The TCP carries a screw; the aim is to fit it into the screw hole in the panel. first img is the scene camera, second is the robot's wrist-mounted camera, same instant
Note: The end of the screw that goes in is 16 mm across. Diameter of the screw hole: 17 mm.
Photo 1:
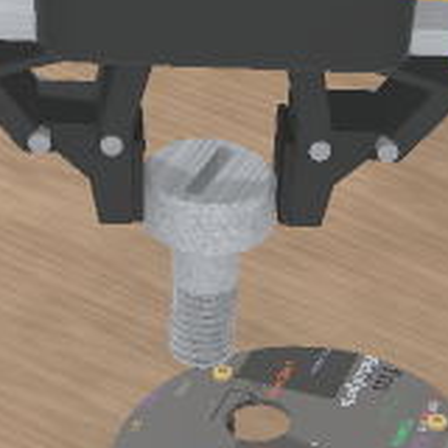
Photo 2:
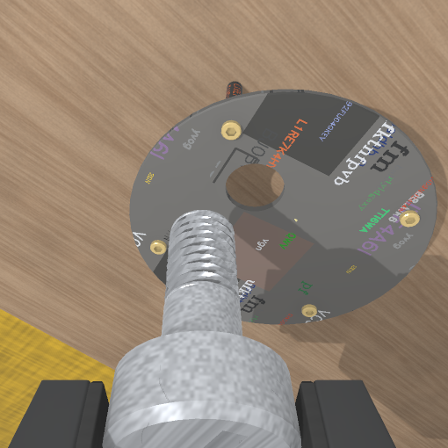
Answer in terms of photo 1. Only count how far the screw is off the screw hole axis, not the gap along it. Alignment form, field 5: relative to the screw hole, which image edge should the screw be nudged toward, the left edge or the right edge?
Right edge

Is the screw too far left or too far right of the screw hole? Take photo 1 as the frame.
left

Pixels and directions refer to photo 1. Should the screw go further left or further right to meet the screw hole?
right

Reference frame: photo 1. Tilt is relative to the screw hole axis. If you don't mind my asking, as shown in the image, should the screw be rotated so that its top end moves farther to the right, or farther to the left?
Its top end should move 5° farther to the left.
